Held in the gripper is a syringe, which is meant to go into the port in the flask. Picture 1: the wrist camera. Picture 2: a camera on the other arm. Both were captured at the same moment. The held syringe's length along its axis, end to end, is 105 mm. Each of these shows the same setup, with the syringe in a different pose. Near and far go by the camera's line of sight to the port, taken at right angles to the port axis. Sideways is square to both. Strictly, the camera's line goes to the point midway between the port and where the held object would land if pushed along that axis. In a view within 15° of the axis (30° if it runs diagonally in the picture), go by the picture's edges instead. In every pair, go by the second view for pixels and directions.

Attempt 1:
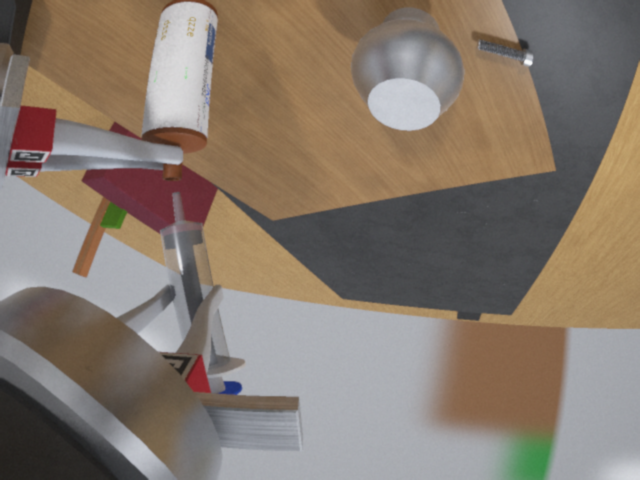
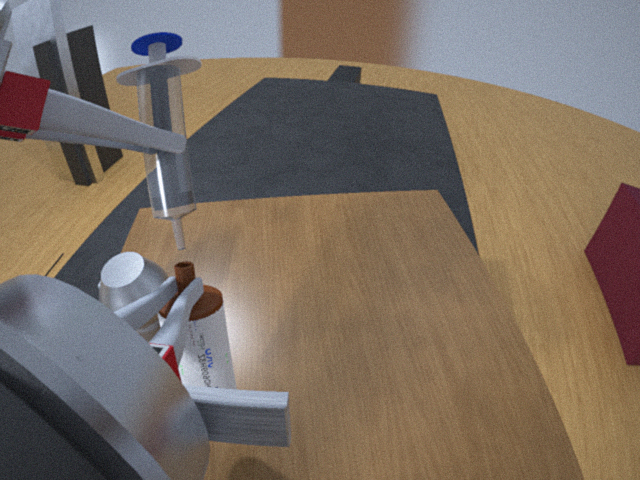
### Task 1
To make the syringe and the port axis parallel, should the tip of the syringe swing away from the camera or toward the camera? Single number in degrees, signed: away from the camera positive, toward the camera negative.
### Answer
8.2
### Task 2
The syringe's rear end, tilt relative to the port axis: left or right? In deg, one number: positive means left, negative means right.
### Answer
4.4

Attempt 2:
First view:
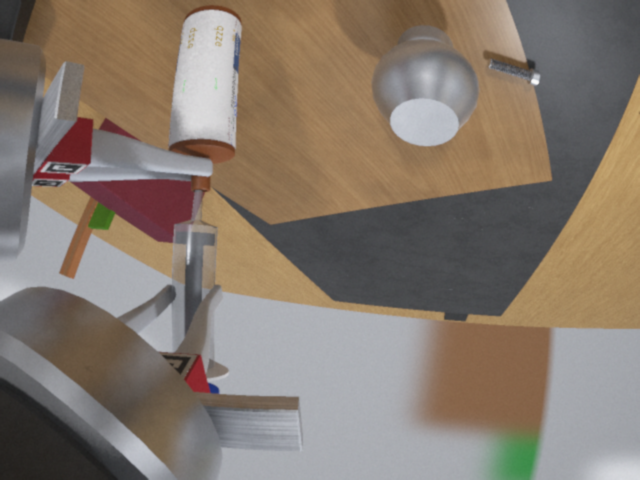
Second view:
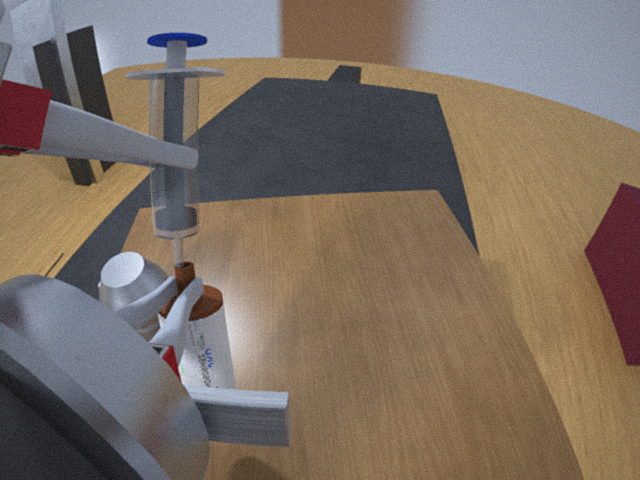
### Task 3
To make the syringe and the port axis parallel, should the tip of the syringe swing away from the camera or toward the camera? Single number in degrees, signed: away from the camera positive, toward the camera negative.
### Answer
-4.1
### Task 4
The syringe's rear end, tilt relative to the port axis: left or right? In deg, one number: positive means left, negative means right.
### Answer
-2.2

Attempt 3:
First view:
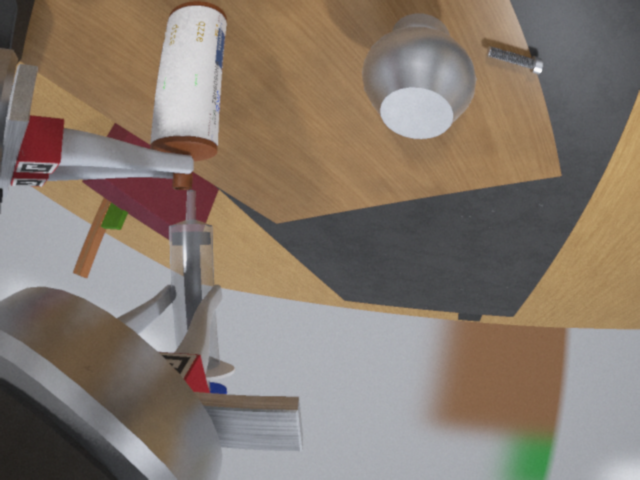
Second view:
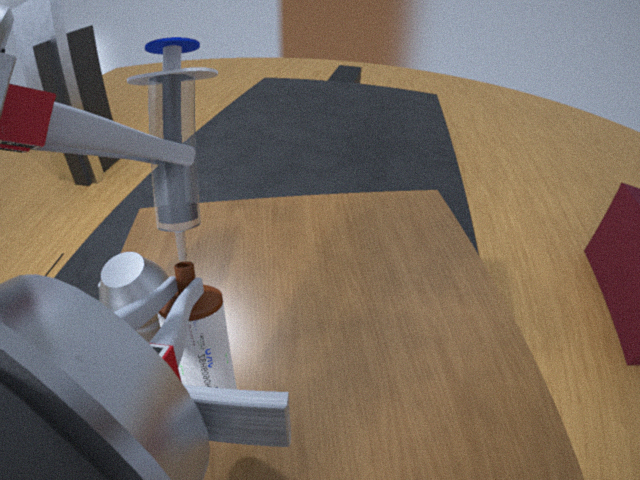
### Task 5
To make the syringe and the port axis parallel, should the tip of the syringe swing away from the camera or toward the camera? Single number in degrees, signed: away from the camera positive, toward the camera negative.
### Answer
0.0
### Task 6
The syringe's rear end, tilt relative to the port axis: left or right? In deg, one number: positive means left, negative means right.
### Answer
0.0

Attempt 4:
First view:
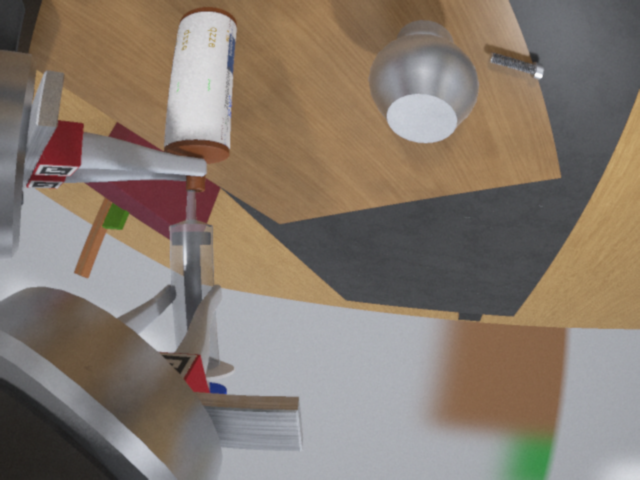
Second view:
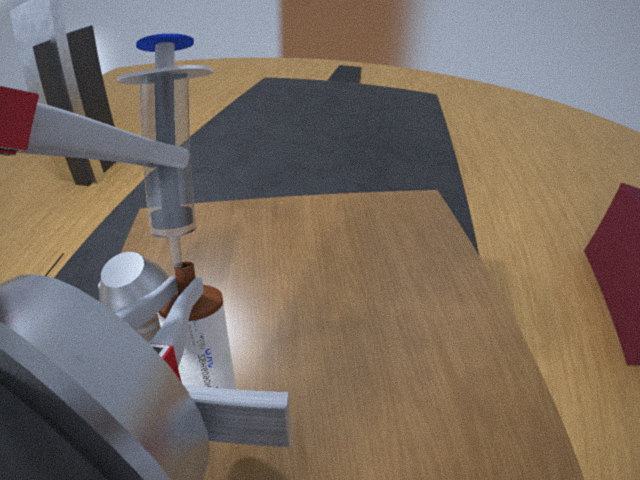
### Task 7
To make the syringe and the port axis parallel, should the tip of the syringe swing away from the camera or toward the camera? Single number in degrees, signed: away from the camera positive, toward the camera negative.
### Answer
-0.2
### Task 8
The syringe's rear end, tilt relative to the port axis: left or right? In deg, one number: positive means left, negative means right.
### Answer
0.3

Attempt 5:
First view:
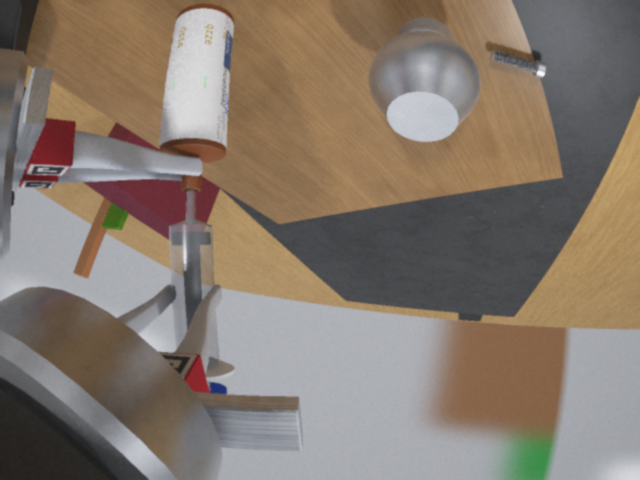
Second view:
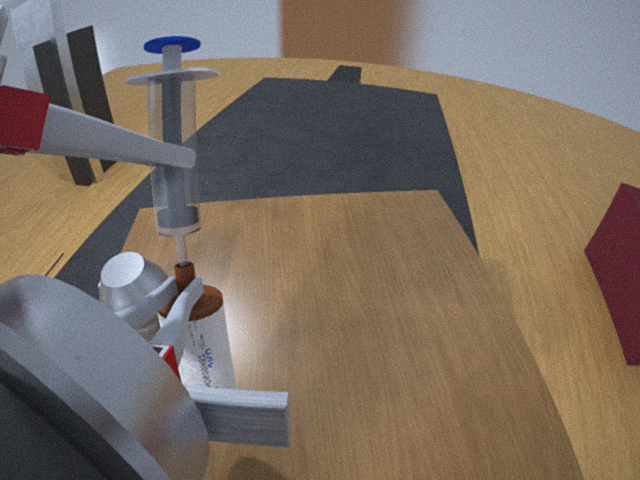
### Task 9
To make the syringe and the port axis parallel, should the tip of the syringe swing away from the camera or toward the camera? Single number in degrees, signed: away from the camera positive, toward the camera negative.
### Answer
0.0
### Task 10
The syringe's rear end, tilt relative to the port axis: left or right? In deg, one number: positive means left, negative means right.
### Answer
0.0
